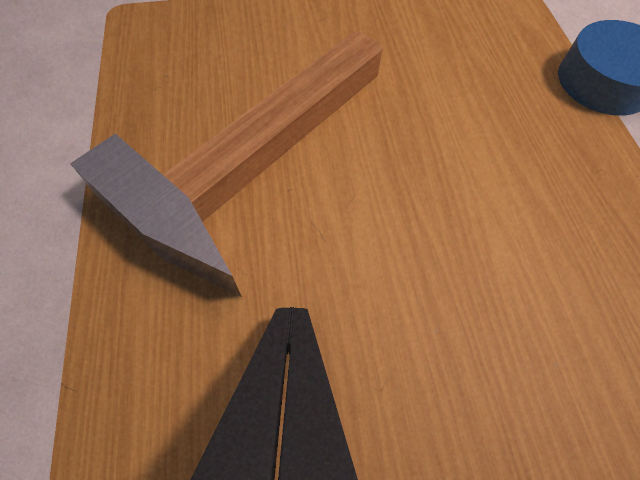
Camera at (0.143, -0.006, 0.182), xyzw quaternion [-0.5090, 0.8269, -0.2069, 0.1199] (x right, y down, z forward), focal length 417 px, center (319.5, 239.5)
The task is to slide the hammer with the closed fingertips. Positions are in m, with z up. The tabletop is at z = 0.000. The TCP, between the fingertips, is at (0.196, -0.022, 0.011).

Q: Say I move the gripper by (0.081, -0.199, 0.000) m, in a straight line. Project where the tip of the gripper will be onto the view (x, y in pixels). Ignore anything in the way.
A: (531, 55)

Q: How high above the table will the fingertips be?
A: 0.011 m

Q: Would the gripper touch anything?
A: No
